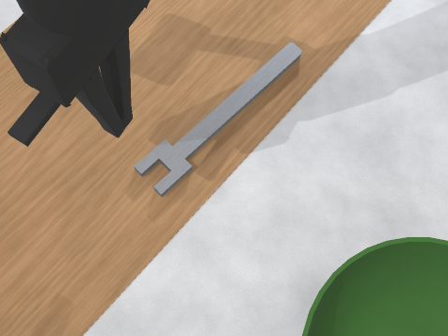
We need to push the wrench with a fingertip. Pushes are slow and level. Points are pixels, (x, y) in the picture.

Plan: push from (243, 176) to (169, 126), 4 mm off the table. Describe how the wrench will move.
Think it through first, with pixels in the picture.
In the picture, it goes mostly left.
The center of mass is at (218, 118).
The push's line passes below the center of mass.
Pushing left, below the center of mass, turns it clockwise.
Answer: It slides, and turns clockwise by about 25° (seen from above).
